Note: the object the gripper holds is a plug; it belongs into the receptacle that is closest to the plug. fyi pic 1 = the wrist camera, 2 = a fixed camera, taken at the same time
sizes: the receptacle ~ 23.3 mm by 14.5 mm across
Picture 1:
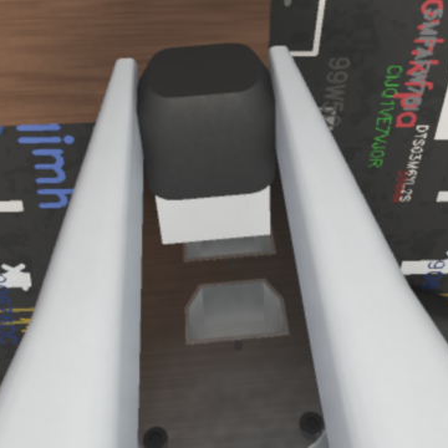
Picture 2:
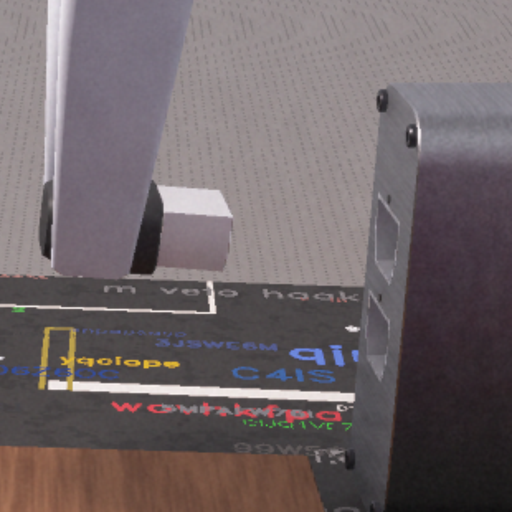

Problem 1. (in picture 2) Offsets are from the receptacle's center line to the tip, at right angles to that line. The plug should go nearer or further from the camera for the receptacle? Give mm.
Further, 4.0 mm.
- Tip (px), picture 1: (214, 212)
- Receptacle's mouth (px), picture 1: (234, 309)
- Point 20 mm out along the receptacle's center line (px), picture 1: (231, 256)
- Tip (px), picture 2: (223, 232)
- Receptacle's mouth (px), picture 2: (385, 240)
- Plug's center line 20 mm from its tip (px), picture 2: (137, 226)
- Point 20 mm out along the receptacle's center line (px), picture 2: (299, 240)
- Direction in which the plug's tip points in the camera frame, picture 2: [1.00, 0.08, -0.03]
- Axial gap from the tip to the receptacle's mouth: 38.5 mm
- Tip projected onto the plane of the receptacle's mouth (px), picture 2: (389, 233)
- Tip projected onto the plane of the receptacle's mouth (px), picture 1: (222, 320)
